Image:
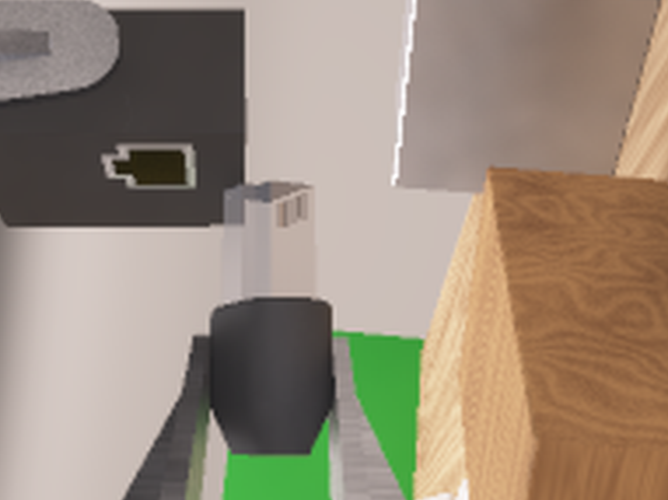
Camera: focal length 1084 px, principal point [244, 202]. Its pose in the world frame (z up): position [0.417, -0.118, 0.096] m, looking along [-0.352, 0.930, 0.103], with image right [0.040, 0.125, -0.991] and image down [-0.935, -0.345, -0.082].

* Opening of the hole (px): [158, 167]
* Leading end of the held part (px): [269, 191]
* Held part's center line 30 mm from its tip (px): [269, 425]
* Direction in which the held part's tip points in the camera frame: [0.00, -0.97, 0.23]
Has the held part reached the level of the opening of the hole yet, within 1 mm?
Yes
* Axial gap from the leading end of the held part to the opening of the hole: 1 mm
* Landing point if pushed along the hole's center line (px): [269, 185]
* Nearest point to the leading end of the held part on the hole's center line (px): [158, 173]
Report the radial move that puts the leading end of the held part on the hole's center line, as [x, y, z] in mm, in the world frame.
[3.7, -6.7, 13.4]
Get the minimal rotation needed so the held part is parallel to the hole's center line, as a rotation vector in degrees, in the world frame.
[0, -1, 7]
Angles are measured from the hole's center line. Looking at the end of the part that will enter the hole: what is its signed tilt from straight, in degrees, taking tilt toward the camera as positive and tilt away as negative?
7.1°
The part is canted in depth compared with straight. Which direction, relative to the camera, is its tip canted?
Toward the camera
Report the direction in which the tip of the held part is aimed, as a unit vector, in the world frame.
[0.83, 0.55, 0.10]
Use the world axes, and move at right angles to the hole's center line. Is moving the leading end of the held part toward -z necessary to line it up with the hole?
No
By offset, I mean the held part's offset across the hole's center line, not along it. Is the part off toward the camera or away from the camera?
away from the camera
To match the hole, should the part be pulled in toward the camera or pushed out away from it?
Pulled in
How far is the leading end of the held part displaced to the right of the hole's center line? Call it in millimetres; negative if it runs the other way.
14
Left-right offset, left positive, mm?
-14 mm
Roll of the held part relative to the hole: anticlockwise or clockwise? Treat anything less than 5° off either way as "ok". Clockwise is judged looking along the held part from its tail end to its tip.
Clockwise
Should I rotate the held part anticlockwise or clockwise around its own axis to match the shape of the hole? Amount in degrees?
Anticlockwise, 29.0°
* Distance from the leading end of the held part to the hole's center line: 15 mm
